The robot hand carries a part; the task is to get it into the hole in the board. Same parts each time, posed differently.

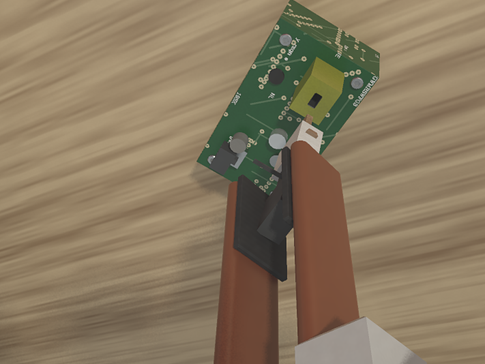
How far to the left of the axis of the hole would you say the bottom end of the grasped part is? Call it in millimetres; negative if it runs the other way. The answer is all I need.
+1.0
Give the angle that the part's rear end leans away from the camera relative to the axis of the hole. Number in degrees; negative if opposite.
0
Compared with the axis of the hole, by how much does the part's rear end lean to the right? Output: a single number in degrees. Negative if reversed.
0
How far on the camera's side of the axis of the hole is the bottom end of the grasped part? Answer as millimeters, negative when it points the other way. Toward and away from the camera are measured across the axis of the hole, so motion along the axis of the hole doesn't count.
-3.5
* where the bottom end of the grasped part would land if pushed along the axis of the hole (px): [309, 109]
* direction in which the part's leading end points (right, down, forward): [0.20, -0.52, 0.83]
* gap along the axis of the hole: 8.1 mm

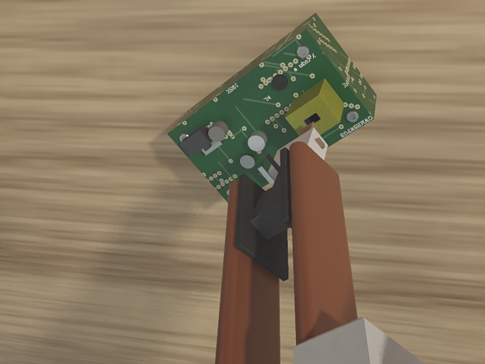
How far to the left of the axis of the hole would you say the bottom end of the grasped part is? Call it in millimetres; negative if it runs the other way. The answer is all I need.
0.0
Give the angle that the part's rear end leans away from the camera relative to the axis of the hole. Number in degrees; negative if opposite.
0
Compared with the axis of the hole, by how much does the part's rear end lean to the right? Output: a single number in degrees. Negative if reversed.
0
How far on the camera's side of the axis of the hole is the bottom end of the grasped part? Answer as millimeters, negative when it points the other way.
0.0
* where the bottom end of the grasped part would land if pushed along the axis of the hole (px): [312, 120]
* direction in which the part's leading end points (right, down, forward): [0.23, -0.47, 0.85]
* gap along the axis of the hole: 5.8 mm

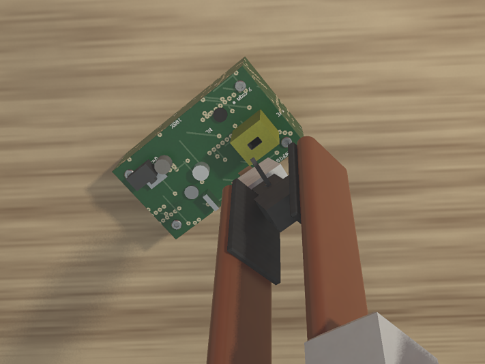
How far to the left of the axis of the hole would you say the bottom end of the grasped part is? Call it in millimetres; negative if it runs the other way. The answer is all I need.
+2.4
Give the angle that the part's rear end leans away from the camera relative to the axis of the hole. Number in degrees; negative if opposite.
-13
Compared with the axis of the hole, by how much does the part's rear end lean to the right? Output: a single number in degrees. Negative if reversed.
+14
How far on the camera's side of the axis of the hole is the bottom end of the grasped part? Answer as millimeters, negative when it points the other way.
-3.3
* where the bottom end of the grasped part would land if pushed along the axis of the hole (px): [247, 150]
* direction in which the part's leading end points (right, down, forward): [-0.23, -0.15, 0.96]
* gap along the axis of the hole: 22.4 mm

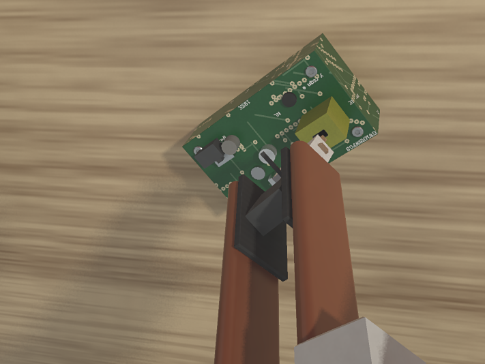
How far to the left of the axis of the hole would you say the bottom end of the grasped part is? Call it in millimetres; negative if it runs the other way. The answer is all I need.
-0.4
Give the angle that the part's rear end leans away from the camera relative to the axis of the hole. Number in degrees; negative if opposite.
-5
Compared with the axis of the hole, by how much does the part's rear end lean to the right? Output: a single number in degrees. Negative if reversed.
-7
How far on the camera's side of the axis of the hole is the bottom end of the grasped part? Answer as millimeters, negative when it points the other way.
+6.1
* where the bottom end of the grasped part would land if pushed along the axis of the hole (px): [325, 121]
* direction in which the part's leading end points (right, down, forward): [0.32, -0.36, 0.88]
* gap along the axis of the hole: 16.1 mm
